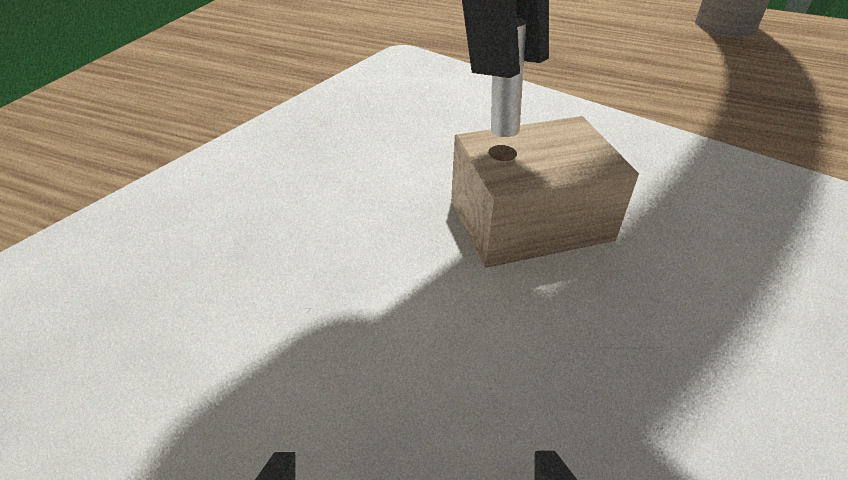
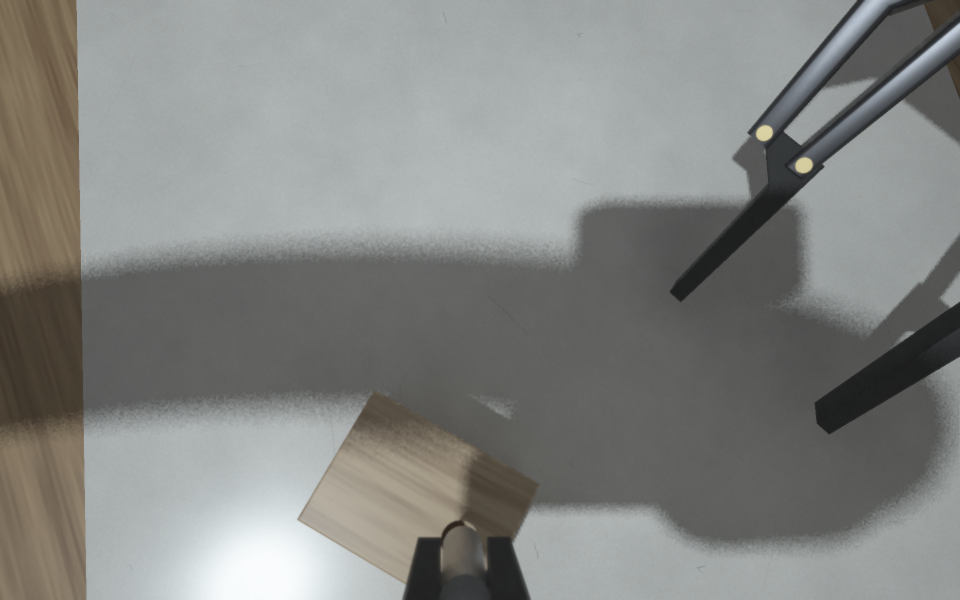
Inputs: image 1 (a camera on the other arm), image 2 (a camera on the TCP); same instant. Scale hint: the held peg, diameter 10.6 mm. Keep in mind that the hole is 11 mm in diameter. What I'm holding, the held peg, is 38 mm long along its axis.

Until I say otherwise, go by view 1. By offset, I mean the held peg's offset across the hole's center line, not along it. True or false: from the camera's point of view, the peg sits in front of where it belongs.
True
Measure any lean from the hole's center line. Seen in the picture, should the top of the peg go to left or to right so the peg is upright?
right
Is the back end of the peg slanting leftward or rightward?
It slants leftward.
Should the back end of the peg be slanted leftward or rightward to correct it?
It should be slanted rightward.
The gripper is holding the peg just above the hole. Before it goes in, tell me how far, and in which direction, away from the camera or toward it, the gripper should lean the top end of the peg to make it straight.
3.3 degrees, toward the camera
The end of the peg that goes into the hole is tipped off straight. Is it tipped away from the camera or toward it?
toward
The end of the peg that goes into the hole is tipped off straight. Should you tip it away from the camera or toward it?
away
